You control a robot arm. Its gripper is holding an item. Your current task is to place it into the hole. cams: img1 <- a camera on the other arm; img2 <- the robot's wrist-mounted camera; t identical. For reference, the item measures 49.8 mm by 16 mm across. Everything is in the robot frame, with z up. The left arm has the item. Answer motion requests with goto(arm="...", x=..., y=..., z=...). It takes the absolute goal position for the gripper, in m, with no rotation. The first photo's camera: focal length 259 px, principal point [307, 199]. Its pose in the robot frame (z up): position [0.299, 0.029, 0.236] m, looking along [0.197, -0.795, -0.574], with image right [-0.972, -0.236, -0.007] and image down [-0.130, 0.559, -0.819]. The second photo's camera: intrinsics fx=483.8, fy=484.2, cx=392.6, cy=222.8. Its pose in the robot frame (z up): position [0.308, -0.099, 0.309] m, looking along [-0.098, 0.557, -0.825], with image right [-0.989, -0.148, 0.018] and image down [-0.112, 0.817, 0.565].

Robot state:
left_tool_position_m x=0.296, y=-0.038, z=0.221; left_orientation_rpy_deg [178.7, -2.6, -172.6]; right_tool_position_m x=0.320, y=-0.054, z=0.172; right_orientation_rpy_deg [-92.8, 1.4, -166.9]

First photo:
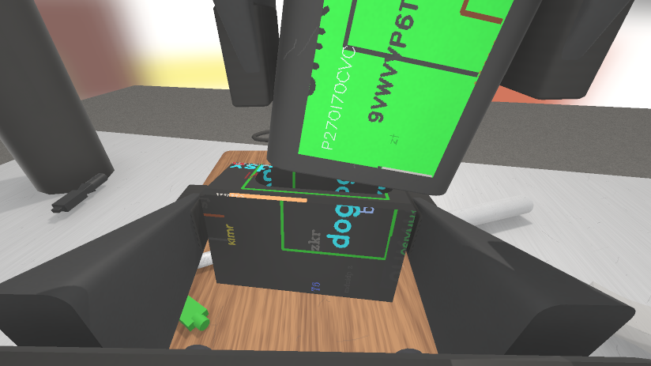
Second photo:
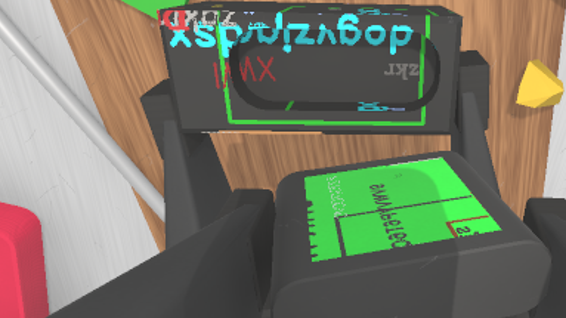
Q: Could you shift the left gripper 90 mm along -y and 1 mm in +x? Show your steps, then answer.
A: Now at x=0.296, y=-0.038, z=0.221
Move by x=0.001, y=-0.090, z=0.000
x: 0.296 + 0.001 = 0.297
y: -0.038 - 0.090 = -0.128
z: 0.221 + 0.000 = 0.221
=> goto(arm="left", x=0.297, y=-0.128, z=0.221)
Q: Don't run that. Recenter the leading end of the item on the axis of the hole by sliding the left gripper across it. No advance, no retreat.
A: goto(arm="left", x=0.309, y=-0.063, z=0.218)
